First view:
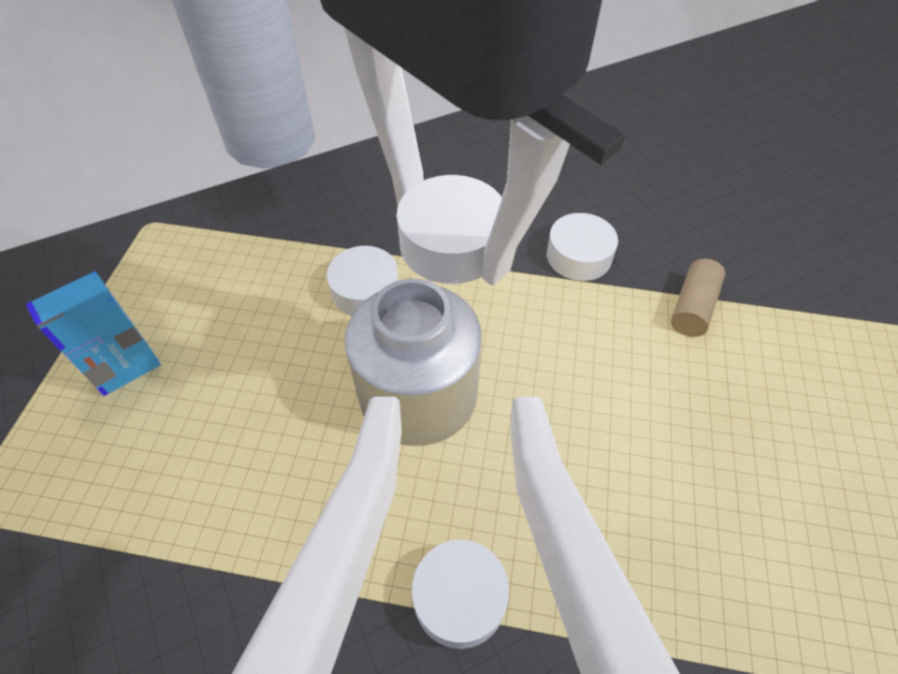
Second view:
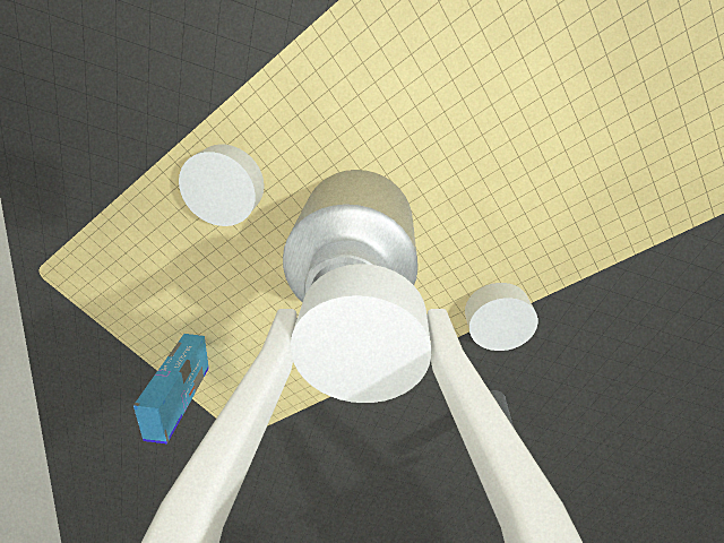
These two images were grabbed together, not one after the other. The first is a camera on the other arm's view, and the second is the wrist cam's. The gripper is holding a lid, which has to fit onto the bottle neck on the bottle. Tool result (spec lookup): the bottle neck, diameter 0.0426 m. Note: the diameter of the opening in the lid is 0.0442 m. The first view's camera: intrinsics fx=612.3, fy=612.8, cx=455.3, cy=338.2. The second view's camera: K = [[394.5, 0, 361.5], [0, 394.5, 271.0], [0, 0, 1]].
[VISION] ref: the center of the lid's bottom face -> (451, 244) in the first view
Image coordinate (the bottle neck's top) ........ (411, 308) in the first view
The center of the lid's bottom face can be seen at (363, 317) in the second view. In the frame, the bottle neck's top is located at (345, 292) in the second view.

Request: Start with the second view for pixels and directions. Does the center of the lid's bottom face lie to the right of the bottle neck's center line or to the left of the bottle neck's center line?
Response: right
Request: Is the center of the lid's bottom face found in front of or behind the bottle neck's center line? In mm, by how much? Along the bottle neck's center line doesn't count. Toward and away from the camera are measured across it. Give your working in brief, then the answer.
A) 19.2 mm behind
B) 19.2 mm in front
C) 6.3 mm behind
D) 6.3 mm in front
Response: The second view: leading end at (363, 317), bottle neck at (345, 292)
The first view: leading end at (451, 244), bottle neck at (411, 308)
Let g be the gap along the axis, d the offset away from the second view's camera, and s the offset to the right in the second view
s ≈ 9.6 mm
In the second view it looks 8.3 mm out along the axis: 0.56 g + 0.83 d - 0.04 s = 8.3
In the first view it looks 28.1 mm out along the axis: 0.61 g - 0.41 d - 0.68 s = 28.1
Solving: g = 43.9 mm, d = -19.2 mm
Answer: B
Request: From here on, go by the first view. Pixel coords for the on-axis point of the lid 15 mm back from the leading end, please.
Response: (452, 221)
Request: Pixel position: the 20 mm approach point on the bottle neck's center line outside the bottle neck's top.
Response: (409, 283)
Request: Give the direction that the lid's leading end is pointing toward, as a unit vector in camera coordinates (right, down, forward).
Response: [-0.01, 0.56, 0.83]
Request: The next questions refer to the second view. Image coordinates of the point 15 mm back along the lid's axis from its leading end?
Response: (361, 343)
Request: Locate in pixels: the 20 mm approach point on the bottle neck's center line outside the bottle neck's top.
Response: (340, 316)
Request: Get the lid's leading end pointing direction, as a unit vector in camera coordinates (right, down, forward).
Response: [0.06, -0.51, 0.86]
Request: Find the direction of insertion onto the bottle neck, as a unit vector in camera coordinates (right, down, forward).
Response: [0.06, -0.51, 0.86]
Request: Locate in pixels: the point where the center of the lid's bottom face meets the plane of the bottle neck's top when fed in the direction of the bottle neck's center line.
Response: (369, 262)
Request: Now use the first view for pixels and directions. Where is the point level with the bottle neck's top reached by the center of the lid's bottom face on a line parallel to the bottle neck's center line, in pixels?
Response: (451, 302)
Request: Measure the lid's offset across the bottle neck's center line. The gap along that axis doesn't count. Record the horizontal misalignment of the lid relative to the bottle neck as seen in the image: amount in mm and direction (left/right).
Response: 21.3 mm right
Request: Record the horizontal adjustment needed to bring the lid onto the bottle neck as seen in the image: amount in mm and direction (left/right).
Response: 21.3 mm left
